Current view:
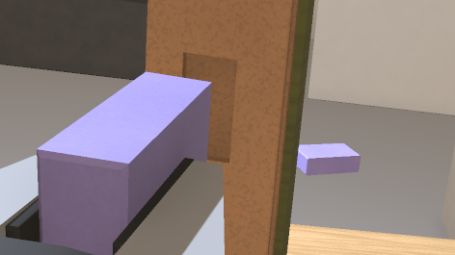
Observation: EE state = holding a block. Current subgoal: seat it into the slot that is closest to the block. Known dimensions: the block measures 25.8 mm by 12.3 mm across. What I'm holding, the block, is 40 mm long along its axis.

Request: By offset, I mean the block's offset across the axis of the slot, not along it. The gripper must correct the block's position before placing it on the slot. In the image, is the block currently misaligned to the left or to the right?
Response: To the right
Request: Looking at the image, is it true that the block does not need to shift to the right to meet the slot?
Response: Yes
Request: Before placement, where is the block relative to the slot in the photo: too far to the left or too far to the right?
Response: It's too far to the right.
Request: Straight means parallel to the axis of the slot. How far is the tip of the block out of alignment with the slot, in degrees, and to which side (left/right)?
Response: 2 degrees, right
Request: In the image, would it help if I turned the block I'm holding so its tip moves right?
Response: No
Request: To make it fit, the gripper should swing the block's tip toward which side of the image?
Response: Left
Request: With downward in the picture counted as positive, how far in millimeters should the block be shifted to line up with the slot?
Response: +3.5 mm
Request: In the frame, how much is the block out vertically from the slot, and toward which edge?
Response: 3.5 mm, toward the top edge
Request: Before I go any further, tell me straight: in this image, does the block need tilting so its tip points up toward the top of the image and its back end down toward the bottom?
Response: No
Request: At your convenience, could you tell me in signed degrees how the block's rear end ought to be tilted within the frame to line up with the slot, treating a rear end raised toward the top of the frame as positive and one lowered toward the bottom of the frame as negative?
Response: +3°
